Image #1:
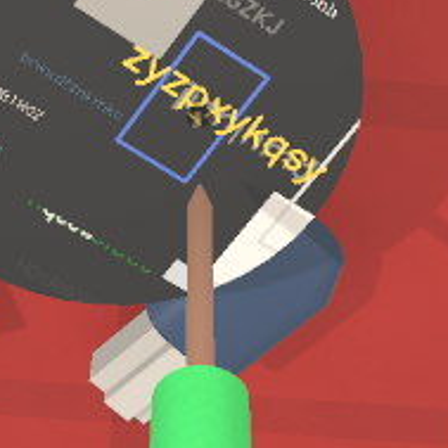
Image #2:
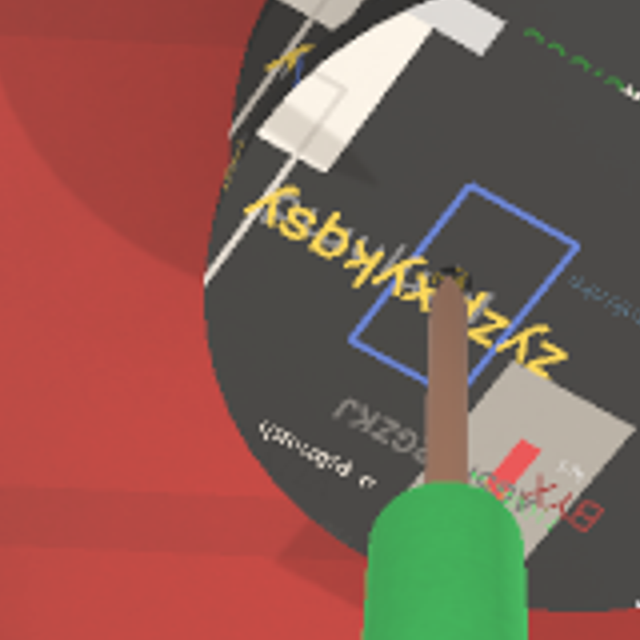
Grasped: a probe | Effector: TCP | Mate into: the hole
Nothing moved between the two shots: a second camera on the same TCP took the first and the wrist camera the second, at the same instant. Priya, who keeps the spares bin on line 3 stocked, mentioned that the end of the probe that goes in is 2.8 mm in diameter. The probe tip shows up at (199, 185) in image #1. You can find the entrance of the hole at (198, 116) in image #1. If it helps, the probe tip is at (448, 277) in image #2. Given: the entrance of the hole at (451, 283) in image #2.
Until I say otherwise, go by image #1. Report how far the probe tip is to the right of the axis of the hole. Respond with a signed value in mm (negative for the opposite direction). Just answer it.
+0.1
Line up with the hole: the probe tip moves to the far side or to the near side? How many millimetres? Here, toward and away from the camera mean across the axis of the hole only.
Near side, 5.5 mm
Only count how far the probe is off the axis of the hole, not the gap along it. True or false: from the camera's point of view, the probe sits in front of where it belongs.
False
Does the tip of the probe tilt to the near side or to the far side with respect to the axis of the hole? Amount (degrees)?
Near side, 7°
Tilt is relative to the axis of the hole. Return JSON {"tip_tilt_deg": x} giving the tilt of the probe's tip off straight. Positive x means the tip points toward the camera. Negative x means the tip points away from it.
{"tip_tilt_deg": 7}
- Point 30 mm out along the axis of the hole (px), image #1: (198, 250)
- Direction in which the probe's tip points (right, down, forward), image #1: [0.00, -0.54, 0.84]
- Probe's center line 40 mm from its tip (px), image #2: (445, 610)
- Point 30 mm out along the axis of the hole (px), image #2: (453, 549)
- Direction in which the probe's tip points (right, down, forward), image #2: [0.01, -0.26, 0.97]
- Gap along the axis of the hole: 7.2 mm
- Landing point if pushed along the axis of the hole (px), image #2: (448, 224)
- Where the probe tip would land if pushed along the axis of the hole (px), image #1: (199, 156)
